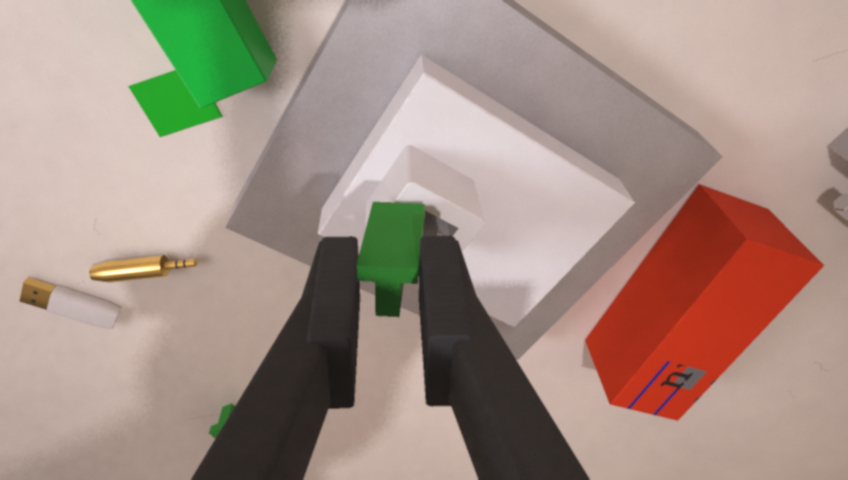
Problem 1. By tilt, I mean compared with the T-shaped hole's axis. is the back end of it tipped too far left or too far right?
left

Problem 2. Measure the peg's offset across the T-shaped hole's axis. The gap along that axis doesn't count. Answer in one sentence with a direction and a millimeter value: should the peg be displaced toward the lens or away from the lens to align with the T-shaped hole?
It should be displaced 6.0 mm away from the lens.

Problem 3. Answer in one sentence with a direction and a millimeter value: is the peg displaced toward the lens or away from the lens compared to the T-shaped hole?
It is displaced 6.0 mm toward the lens.

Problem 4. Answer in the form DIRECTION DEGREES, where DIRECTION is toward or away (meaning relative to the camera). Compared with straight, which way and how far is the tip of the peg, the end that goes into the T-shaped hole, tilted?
away 4.0

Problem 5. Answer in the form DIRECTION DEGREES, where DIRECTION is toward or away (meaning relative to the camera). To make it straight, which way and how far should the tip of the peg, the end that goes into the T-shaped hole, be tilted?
toward 4.0

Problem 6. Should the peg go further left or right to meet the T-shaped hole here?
right

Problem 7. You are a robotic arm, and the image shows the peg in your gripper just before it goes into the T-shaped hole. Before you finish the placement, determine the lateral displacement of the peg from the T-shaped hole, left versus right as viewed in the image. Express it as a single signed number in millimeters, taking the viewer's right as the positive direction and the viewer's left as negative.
-7.5 mm

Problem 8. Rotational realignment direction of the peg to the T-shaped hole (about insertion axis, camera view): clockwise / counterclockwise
clockwise

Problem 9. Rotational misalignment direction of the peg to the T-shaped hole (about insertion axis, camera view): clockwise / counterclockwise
counterclockwise
